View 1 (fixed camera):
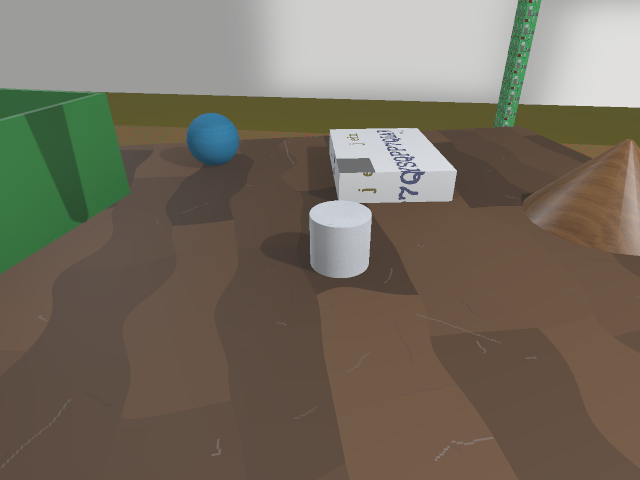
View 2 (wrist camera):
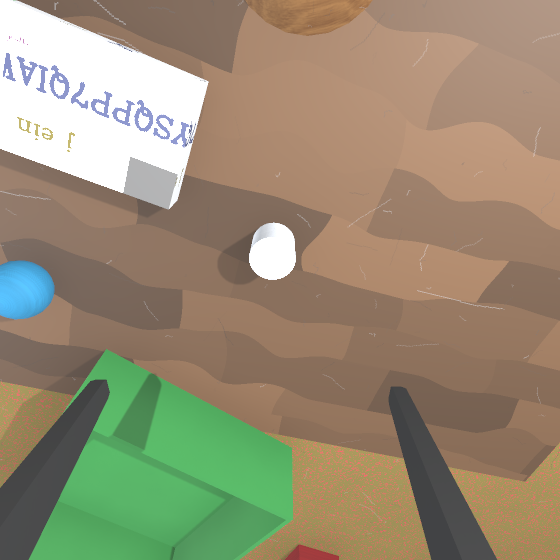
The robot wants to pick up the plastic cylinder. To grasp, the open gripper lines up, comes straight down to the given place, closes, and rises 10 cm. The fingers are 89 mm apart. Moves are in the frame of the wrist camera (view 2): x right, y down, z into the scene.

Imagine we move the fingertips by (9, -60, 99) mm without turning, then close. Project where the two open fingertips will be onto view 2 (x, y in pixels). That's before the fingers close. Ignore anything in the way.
(201, 235) and (355, 238)

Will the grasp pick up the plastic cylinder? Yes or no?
Yes
